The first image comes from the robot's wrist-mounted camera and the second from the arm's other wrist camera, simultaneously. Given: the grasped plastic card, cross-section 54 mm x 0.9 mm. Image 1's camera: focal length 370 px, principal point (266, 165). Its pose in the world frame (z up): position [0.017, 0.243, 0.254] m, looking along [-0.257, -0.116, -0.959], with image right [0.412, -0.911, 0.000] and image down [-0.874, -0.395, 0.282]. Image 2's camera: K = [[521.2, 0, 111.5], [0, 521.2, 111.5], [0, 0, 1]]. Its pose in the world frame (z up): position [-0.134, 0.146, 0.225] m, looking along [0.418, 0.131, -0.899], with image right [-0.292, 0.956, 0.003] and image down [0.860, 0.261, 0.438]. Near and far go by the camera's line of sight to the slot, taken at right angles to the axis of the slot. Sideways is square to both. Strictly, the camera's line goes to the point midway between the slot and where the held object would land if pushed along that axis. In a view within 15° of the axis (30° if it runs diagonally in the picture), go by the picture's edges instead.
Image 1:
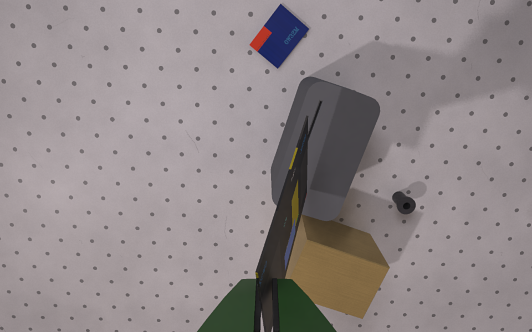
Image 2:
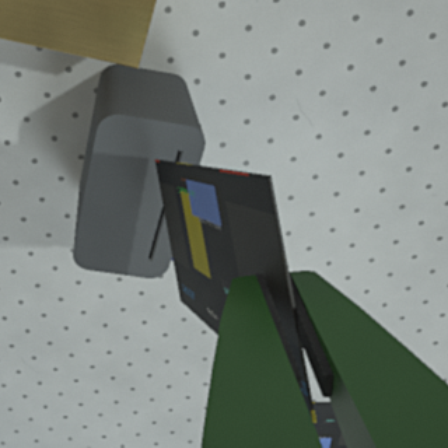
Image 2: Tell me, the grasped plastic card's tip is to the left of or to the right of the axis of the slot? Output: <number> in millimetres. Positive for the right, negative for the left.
+0.5

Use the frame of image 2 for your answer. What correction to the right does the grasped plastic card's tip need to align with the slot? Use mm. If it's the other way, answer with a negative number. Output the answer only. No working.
-0.5

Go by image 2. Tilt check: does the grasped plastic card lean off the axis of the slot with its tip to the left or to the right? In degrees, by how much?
16 degrees left

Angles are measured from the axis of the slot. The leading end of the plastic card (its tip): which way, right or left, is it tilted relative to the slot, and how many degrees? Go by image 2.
Left, 16°

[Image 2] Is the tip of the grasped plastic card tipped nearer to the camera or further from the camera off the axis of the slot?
Further

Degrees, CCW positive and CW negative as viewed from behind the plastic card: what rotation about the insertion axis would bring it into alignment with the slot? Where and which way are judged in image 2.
-18°

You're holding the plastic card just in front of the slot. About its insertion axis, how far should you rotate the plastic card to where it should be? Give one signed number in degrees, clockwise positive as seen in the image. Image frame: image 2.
+18°

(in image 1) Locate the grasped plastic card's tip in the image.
(306, 157)

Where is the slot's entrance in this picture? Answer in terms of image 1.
(304, 147)

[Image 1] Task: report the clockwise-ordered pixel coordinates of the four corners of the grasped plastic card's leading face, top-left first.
(306, 117), (308, 117), (307, 191), (305, 191)

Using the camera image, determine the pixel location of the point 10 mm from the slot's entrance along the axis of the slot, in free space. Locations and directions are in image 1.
(306, 152)

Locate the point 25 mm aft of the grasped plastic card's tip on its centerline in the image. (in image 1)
(296, 192)

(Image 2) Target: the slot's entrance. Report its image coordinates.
(163, 208)

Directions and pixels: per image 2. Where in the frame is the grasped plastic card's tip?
(168, 229)

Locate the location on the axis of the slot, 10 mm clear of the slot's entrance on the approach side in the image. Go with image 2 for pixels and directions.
(166, 224)

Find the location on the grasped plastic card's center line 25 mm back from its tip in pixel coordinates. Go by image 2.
(191, 242)

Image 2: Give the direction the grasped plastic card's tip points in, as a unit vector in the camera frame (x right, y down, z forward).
[-0.21, 0.05, 0.98]

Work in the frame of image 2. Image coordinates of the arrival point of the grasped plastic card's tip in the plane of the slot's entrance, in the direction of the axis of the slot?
(164, 205)

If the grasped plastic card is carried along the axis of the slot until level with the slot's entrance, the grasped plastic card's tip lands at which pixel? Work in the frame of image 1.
(303, 150)

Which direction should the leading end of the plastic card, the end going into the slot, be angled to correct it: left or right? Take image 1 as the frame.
left
